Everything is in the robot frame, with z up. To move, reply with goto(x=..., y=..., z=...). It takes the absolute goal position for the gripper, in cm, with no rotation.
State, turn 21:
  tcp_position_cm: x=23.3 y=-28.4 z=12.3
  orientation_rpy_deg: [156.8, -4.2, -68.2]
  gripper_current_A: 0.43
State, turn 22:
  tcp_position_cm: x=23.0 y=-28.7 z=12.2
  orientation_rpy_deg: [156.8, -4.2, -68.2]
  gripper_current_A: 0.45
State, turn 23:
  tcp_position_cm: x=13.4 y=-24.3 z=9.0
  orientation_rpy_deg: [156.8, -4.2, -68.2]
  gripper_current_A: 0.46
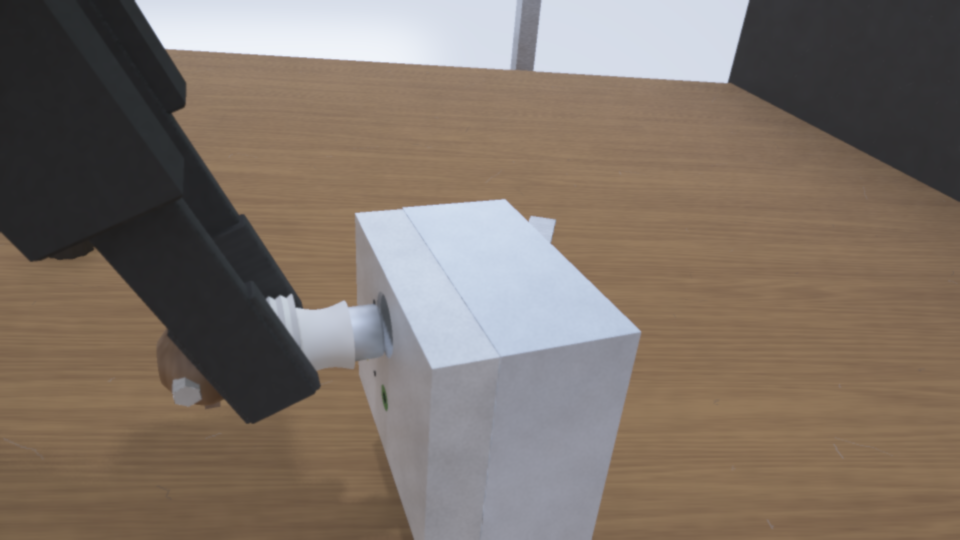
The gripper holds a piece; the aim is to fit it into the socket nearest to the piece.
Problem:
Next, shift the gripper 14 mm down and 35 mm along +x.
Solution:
goto(x=16.9, y=-24.3, z=7.6)
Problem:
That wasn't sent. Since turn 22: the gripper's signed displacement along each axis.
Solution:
x=-9.6 y=4.4 z=-3.2
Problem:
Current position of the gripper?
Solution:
x=13.4 y=-24.3 z=9.0
